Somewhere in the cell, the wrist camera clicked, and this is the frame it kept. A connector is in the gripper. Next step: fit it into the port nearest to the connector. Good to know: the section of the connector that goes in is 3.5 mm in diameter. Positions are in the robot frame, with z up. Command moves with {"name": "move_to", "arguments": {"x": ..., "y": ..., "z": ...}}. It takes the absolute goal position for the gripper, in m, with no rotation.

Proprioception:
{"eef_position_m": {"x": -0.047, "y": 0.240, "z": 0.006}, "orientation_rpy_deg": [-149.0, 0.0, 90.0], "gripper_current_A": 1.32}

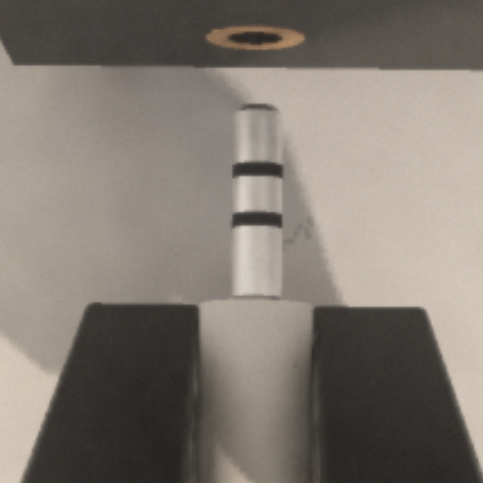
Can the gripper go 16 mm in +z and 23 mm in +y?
{"name": "move_to", "arguments": {"x": -0.047, "y": 0.263, "z": 0.022}}
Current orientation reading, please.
[-149.0, 0.0, 90.0]
